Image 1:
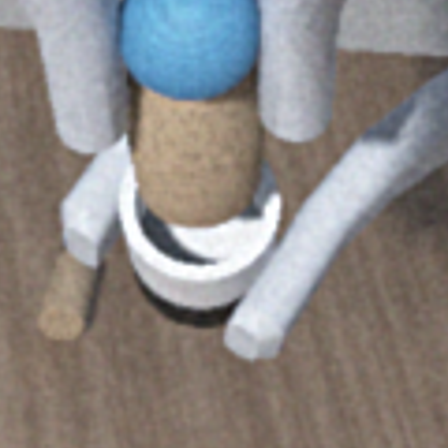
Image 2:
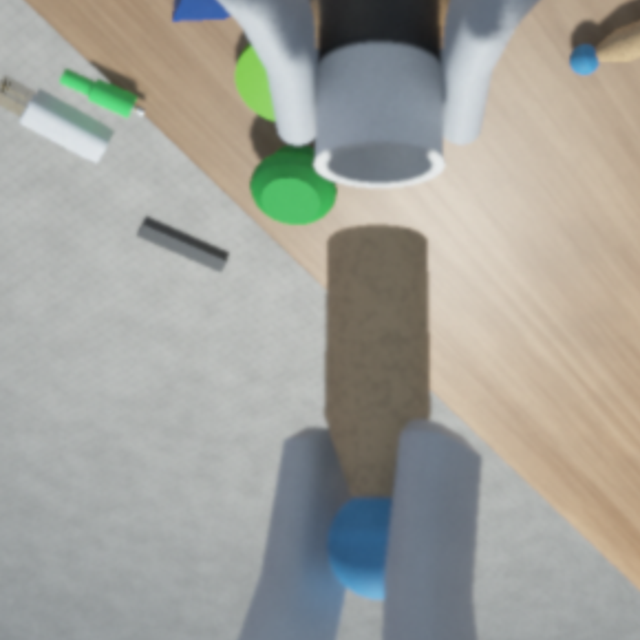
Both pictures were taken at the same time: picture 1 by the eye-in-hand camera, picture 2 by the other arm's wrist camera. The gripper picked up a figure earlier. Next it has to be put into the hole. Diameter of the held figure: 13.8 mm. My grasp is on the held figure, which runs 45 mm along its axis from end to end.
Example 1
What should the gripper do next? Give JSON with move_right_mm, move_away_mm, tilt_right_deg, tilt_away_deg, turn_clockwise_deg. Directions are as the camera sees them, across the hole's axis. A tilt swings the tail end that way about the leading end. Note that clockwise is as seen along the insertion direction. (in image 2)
{"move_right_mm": 0.3, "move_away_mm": 0.4, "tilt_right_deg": 0, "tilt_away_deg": 0, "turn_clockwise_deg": 0}
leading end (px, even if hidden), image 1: (198, 169)
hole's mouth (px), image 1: (199, 202)
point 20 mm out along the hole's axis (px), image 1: (196, 146)
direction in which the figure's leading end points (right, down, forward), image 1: [-0.03, 0.27, 0.96]
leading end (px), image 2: (377, 238)
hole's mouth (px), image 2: (379, 165)
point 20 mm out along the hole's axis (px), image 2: (379, 305)
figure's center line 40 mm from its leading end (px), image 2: (377, 551)
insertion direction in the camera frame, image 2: [0.00, -0.94, 0.33]
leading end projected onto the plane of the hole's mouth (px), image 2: (377, 164)
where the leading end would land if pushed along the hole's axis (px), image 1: (199, 197)

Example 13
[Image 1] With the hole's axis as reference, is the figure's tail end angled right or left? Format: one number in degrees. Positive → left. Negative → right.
0
